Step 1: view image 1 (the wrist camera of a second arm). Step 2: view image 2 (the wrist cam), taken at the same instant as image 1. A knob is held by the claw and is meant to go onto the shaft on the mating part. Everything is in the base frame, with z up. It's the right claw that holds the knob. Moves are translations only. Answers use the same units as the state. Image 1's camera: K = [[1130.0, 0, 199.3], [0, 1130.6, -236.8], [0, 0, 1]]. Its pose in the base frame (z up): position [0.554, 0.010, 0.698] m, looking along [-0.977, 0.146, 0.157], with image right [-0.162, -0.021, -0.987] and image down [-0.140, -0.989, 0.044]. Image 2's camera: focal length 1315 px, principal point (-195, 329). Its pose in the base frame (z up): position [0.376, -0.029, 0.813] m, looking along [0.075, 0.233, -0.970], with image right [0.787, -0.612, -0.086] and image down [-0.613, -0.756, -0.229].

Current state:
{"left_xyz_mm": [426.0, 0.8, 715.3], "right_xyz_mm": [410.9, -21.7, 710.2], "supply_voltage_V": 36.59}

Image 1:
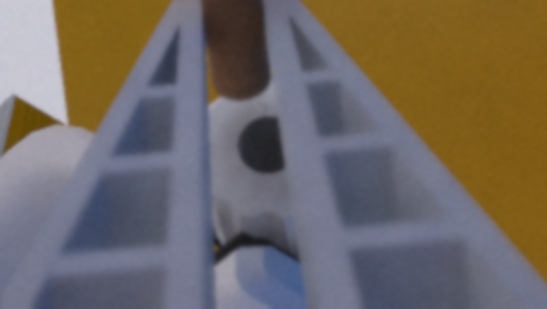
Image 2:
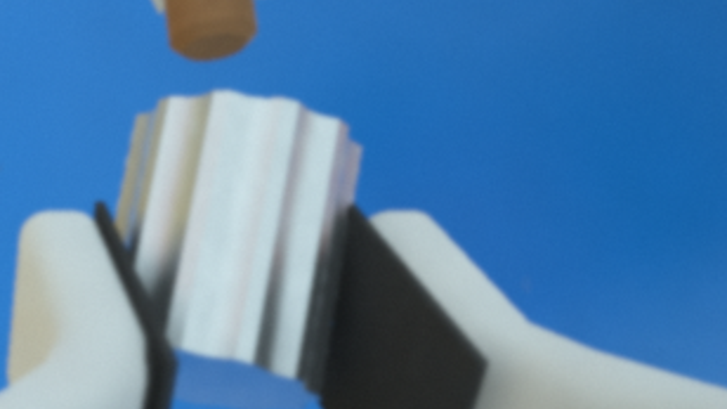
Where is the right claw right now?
[410.9, -21.7, 710.2]

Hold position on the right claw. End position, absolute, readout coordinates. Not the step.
[410.9, -21.7, 710.2]

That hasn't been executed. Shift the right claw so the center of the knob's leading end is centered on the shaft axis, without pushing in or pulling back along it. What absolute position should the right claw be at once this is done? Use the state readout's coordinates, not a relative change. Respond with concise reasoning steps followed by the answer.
Now at [410.9, -21.7, 710.2]
Move by [-1.7, 1.2, 2.5]
x: 410.9 - 1.7 = 409.2
y: -21.7 + 1.2 = -20.5
z: 710.2 + 2.5 = 712.7
=> [409.2, -20.5, 712.7]
